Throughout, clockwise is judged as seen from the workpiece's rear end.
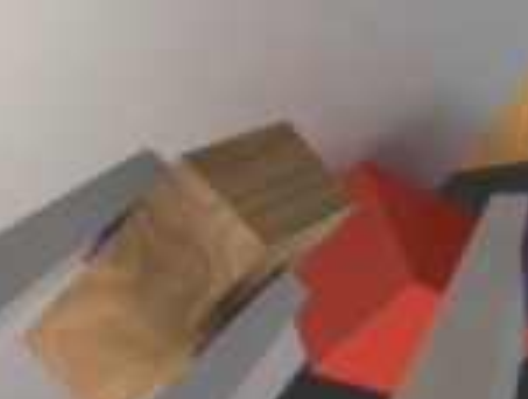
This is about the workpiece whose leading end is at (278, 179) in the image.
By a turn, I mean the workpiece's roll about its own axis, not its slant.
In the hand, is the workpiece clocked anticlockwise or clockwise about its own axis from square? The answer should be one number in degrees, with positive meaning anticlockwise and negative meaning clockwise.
+10

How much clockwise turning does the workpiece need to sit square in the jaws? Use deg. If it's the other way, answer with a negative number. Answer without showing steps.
+10
